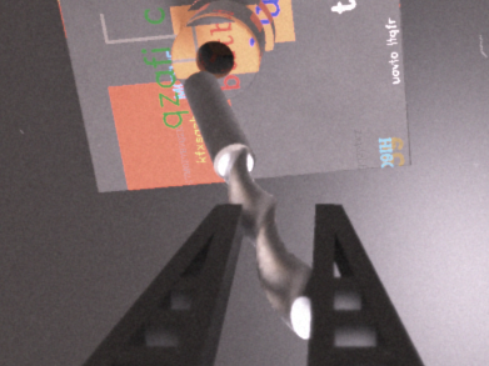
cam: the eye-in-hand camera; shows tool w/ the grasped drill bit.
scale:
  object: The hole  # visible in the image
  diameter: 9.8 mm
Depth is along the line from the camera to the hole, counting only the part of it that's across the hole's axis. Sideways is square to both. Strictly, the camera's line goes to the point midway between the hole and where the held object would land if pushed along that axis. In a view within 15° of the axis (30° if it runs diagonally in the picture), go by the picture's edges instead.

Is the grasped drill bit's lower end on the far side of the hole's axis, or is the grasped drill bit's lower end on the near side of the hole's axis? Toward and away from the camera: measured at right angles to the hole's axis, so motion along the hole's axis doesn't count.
Far side

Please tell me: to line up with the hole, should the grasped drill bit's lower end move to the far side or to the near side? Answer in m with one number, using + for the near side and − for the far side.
0.003

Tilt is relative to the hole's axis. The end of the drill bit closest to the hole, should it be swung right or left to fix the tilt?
It should be swung right.

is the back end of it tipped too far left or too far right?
right

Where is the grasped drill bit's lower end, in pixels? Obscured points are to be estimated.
(200, 86)

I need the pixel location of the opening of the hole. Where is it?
(215, 59)

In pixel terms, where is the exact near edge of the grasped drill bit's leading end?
(206, 74)

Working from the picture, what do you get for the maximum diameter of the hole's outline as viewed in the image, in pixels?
40 px

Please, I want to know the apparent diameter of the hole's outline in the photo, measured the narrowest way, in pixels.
37 px

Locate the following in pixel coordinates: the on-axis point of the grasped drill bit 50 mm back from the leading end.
(251, 198)

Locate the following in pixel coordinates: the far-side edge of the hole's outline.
(206, 76)

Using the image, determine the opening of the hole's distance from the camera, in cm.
20.2 cm

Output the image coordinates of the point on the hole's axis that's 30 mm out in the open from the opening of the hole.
(195, 94)

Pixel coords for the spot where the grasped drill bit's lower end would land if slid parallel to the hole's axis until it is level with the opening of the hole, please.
(209, 70)

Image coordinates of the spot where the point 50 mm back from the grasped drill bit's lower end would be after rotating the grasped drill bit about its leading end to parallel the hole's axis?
(155, 166)
